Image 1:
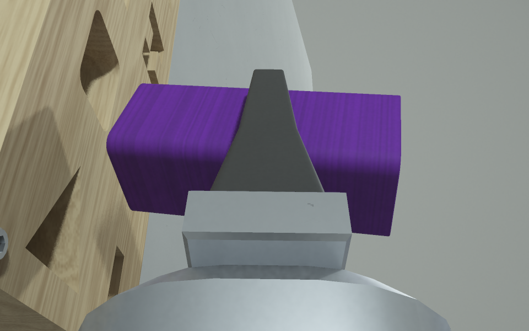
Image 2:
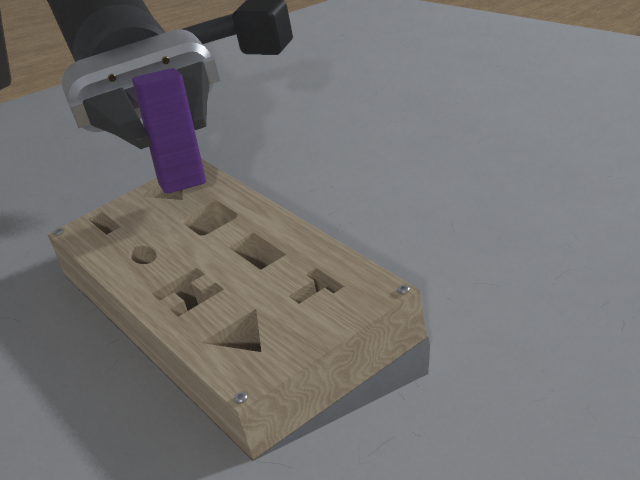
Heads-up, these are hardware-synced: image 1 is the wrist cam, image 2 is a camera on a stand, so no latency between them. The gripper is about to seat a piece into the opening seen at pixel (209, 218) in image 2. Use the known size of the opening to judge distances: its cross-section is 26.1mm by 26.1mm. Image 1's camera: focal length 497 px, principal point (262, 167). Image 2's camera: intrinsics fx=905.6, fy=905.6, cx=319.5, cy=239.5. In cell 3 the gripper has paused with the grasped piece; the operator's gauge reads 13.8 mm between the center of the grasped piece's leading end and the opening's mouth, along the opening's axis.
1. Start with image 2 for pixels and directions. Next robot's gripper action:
Tilt the piece's tail end 3 degrees left and 11 degrees to the near side, pivoting on its tip. Roll it 16 degrees counterclockwise, as seen from its tail end. Shift the piece 8.8 mm right and 23.5 mm to the near side. Then guide it straight in.
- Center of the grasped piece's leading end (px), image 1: (137, 147)
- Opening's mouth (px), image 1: (102, 72)
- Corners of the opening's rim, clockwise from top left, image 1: (97, 3), (121, 68), (106, 137), (77, 77)
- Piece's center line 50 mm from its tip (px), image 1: (336, 161)
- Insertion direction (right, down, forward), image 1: [-1.00, -0.01, 0.01]
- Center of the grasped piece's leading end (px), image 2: (182, 182)
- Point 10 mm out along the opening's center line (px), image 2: (204, 203)
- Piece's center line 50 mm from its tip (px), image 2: (162, 99)
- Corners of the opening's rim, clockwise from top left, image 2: (178, 220), (216, 199), (240, 215), (201, 237)
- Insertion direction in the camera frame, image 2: [0.18, 0.80, 0.57]
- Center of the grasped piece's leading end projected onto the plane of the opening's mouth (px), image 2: (188, 202)
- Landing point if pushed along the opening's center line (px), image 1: (83, 146)
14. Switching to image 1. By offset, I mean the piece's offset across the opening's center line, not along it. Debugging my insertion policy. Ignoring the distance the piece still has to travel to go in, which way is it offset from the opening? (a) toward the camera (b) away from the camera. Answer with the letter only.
a
